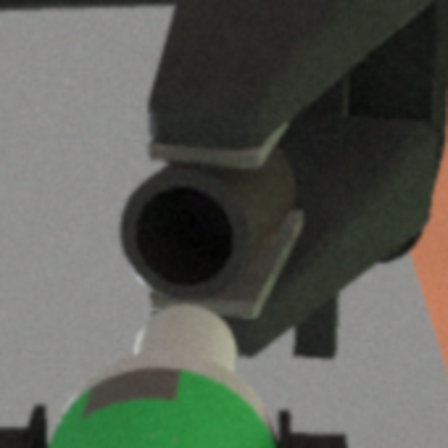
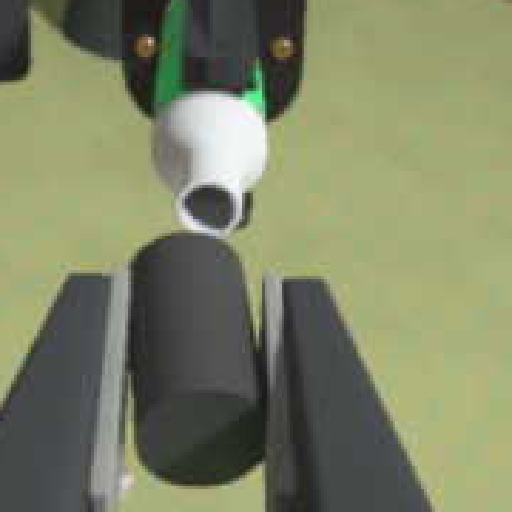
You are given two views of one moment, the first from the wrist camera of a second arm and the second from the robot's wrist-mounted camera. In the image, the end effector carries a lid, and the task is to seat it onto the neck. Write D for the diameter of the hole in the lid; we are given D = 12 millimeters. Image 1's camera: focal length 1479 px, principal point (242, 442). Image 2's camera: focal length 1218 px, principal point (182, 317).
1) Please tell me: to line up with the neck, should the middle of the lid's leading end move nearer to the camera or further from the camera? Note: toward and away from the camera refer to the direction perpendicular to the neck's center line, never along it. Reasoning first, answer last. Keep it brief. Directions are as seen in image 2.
Image 2: leading end at (184, 278), neck at (208, 209)
Image 1: leading end at (184, 236), neck at (186, 350)
Let g be the gap along the axis, d the offset away from image 2's camera, and s the offset to the right in image 2
s ≈ -3.2 mm
In image 2 it looks 9.2 mm out along the axis: 0.42 g + 0.91 d + 0.02 s = 9.2
In image 1 it looks -2.7 mm across the axis (right is positive): 0.98 d + 0.17 s = -2.7
Solving: g = 26.8 mm, d = -2.2 mm
Answer: further
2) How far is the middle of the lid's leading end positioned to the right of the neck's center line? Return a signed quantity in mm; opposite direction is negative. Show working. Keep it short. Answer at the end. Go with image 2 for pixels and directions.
Leading end at (184, 278), neck at (208, 209)
Gap along the axis ≈ 26.8 mm
Pushed straight on, it lands at (187, 196)
Its miss has a component of 20.9 px to the left
Scale that way ≈ 6.51 px/mm
Offset = 20.9 / 6.51 = 3.2 mm
Answer: -3.2
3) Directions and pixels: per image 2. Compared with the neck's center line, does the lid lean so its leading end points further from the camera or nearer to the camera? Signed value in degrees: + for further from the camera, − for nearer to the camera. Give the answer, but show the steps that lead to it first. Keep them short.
Leading end at (184, 278)
30 mm back along its center line: (203, 437)
If it were straight, that would be at (180, 403)
The difference has a component of 36.3 px further from the camera
At about 7.25 px/mm, that's 36.3 / 7.25 = 5.0 mm
Its back end leans asin(5.0 / 30) = 10° that way, so its leading end points nearer to the camera
Answer: -10
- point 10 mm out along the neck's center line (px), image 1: (192, 314)
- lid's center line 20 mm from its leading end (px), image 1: (220, 202)
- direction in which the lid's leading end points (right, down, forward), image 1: [-0.20, 0.35, -0.91]
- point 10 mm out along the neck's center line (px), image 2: (208, 238)
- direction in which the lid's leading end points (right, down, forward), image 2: [-0.07, -0.63, 0.77]
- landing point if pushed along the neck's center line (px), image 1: (164, 321)
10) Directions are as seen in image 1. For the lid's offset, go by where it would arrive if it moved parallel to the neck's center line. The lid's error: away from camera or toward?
Toward the camera.
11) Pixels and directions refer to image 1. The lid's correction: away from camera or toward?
Away from the camera.
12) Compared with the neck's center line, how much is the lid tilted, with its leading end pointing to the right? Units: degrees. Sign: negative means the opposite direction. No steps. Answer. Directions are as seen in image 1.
-10
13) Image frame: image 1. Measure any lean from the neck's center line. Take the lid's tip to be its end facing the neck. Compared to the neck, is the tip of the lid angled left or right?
Left.
